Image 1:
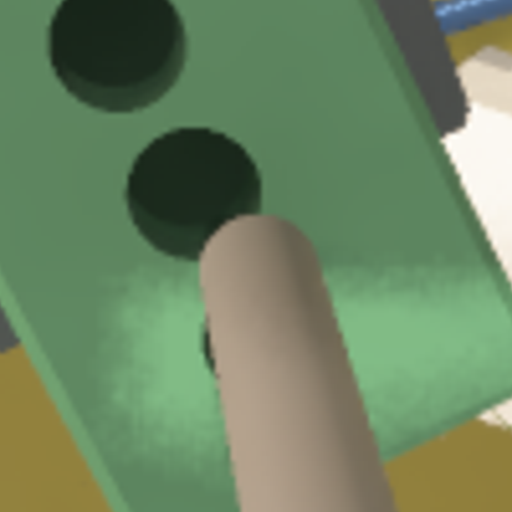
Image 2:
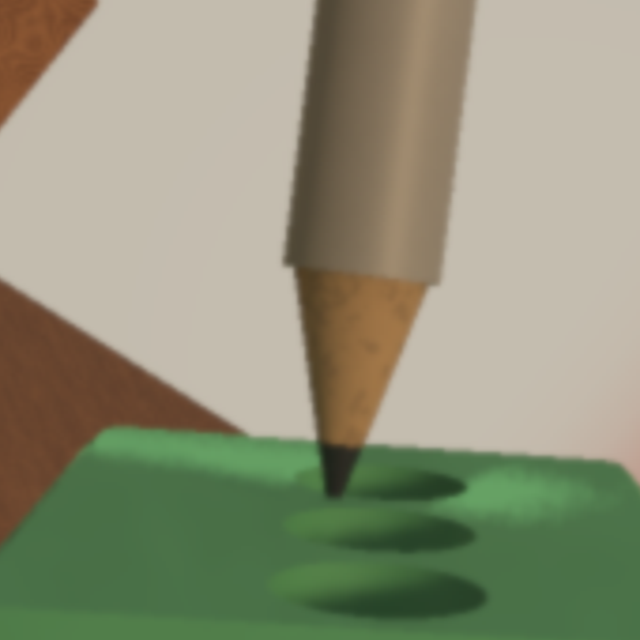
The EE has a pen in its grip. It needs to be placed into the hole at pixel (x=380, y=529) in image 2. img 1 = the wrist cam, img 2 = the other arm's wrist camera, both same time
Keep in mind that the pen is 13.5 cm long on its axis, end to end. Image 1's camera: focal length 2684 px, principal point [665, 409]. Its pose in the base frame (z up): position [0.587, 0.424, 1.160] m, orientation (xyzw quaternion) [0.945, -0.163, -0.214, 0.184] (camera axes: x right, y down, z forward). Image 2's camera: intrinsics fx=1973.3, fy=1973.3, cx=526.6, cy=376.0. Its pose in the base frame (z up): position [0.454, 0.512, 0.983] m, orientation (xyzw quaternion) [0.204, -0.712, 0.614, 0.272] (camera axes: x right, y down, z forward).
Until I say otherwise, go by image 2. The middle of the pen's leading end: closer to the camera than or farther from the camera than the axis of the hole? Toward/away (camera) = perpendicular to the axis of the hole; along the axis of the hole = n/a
farther

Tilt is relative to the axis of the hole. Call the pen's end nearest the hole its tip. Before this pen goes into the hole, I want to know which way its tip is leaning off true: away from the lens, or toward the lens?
Toward the lens

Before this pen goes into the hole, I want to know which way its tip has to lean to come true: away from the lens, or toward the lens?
Away from the lens

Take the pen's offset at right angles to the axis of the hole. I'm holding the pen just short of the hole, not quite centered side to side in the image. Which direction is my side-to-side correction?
Rightward.

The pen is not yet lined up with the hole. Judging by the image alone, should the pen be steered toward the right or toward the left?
Toward the right

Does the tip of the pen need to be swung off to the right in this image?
Yes.

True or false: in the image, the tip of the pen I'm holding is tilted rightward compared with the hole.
False
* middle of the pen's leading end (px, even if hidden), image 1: [247, 222]
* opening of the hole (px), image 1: [194, 194]
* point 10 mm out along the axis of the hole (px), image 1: [200, 211]
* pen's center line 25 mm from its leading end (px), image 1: [268, 308]
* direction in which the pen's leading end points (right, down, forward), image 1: [-0.21, -0.35, 0.91]
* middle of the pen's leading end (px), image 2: [333, 498]
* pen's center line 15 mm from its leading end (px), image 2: [361, 273]
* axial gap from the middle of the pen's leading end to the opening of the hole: 0.9 mm
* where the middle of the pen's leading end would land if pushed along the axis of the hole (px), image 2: [332, 511]
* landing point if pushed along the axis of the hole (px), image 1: [247, 221]
